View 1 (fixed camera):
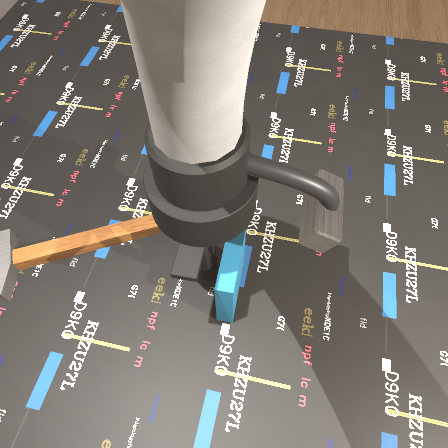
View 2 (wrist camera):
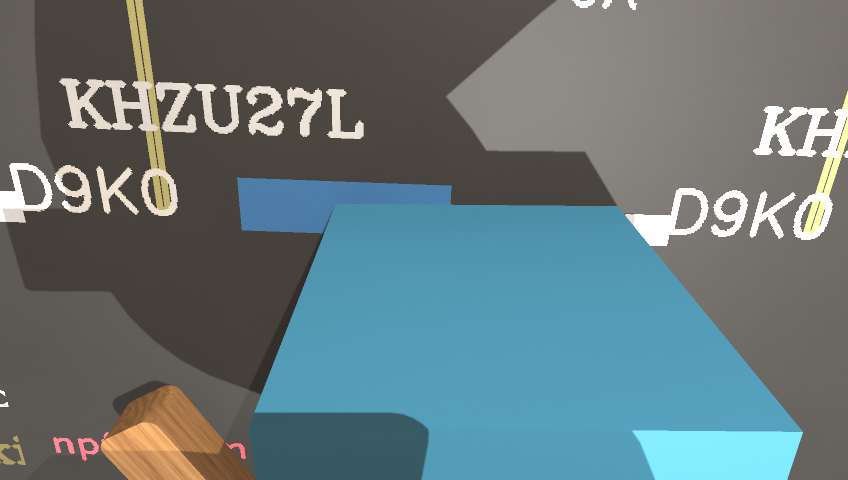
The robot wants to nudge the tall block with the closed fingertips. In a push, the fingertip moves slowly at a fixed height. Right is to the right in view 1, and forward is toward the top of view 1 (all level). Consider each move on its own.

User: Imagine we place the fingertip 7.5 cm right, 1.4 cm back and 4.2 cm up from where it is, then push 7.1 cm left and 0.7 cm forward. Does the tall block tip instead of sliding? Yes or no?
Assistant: Yes

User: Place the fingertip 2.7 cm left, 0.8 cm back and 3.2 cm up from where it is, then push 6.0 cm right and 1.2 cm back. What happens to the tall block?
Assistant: It starts to tip over.
